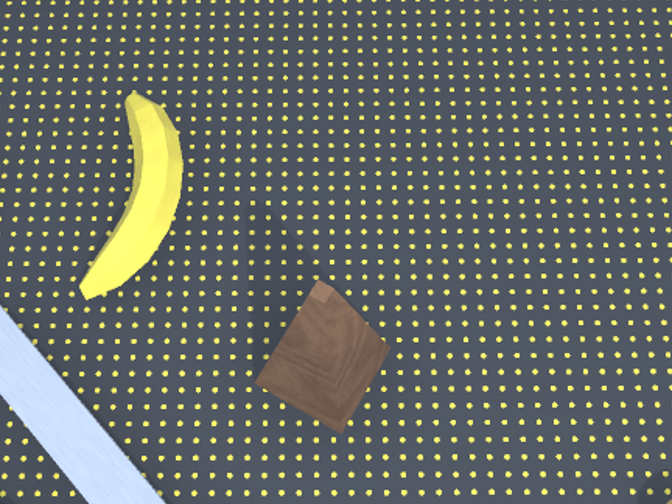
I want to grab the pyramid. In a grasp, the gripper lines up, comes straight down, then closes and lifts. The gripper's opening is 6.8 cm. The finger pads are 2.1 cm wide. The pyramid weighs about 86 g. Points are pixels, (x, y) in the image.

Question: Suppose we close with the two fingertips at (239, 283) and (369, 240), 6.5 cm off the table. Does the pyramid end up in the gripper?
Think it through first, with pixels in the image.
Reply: Way in: clear.
Between the pads: nothing. They close 0.5 cm to the side of it.
Answer: No
